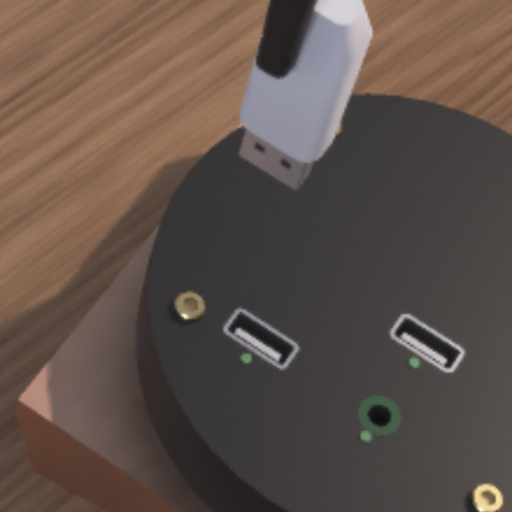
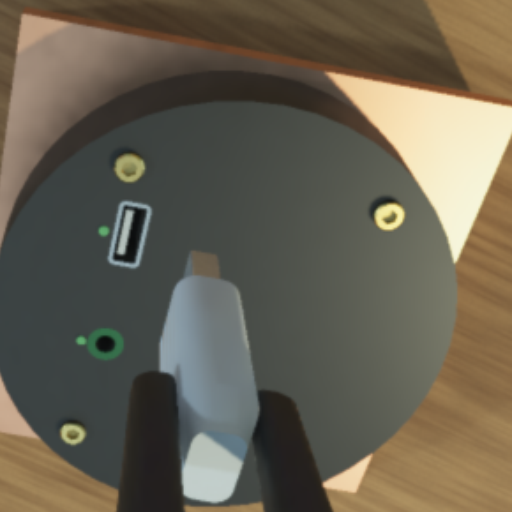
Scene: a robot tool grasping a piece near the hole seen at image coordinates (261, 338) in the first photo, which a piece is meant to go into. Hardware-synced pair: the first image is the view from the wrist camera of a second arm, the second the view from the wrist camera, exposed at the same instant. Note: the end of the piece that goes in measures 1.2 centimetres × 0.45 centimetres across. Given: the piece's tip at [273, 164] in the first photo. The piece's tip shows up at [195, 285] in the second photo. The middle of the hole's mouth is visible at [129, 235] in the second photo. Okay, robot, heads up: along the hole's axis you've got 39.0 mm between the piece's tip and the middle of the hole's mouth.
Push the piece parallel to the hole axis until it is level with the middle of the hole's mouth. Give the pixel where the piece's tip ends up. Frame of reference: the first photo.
[237, 273]

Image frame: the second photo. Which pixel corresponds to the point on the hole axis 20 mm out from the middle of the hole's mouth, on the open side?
[128, 280]

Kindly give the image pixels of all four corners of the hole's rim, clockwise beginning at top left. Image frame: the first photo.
[240, 311], [295, 347], [282, 366], [226, 330]

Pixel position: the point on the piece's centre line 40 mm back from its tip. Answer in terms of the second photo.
[209, 430]

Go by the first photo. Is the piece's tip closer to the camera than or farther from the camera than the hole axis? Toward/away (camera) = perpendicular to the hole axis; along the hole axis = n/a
farther

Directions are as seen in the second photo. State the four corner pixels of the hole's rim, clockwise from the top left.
[123, 204], [148, 208], [135, 264], [111, 260]

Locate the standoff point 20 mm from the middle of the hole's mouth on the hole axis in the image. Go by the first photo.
[280, 287]

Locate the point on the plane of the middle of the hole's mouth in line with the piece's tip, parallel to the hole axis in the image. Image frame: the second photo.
[185, 192]

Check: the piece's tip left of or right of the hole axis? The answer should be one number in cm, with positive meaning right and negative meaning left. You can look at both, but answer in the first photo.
-0.83

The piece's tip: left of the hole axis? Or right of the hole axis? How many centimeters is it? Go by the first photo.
left, 0.83 cm

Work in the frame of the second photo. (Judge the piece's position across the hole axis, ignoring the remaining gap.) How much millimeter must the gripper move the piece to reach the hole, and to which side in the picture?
11.4 mm to the left
